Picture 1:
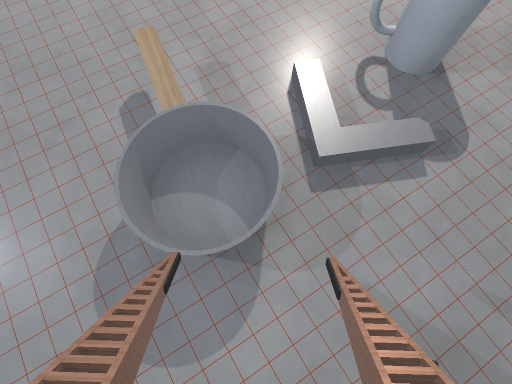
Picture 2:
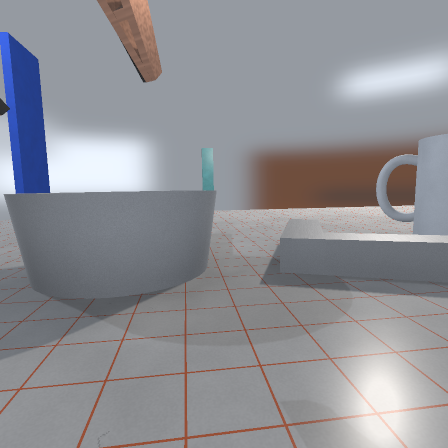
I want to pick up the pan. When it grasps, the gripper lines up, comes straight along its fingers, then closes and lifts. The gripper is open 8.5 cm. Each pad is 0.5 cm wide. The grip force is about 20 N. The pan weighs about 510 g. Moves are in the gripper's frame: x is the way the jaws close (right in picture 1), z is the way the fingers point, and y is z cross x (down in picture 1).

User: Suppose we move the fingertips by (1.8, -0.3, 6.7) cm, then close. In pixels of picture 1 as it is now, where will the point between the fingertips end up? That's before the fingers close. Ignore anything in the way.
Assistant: (278, 202)

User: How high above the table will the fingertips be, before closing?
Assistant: 5.0 cm

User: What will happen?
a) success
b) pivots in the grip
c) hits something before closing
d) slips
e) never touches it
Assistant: b

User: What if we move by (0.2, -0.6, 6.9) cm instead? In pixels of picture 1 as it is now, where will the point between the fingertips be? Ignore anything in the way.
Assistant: (258, 197)

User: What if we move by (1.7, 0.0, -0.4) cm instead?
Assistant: (282, 263)
